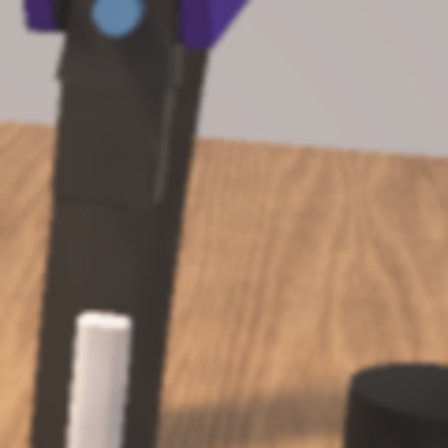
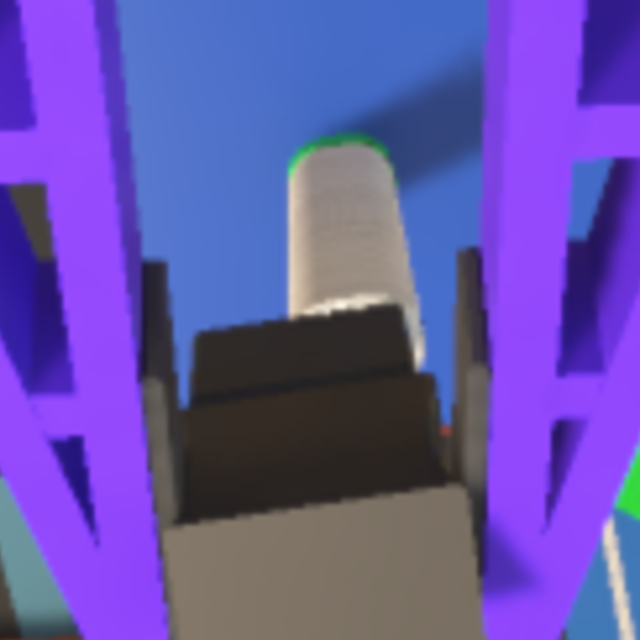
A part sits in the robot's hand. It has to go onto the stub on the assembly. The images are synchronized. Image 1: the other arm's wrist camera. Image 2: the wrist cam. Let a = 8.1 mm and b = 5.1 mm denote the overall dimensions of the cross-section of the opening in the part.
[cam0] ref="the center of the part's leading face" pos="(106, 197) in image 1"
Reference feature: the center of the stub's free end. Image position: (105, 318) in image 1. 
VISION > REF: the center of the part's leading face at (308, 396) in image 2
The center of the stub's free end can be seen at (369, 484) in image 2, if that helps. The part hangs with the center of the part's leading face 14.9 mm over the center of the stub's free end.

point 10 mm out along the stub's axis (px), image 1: (111, 249)
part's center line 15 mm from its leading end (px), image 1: (117, 93)
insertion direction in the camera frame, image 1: [-0.05, 0.95, 0.32]
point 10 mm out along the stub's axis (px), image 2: (373, 526)
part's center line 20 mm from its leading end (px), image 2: (316, 482)
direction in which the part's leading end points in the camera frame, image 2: [0.00, -0.35, 0.94]
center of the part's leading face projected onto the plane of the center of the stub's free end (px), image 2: (307, 343)
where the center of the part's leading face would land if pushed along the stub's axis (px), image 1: (97, 296)
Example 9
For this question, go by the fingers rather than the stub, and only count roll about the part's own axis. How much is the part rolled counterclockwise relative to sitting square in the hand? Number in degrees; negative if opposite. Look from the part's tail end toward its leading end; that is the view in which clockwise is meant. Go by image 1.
6.4
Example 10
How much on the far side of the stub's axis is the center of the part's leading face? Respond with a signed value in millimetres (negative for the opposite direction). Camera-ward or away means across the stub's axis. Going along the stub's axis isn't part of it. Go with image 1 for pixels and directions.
12.1
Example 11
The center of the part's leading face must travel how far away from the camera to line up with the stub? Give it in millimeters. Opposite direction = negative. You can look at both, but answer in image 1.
-12.1
